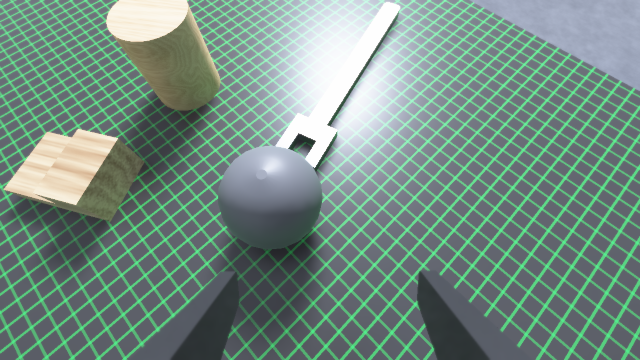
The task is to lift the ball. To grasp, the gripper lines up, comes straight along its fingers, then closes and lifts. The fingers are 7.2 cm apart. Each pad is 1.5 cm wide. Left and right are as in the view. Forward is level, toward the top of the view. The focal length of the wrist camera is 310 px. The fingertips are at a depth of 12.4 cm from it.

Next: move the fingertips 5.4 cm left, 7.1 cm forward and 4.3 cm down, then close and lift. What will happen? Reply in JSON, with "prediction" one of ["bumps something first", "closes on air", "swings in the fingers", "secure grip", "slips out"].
{"prediction": "bumps something first"}
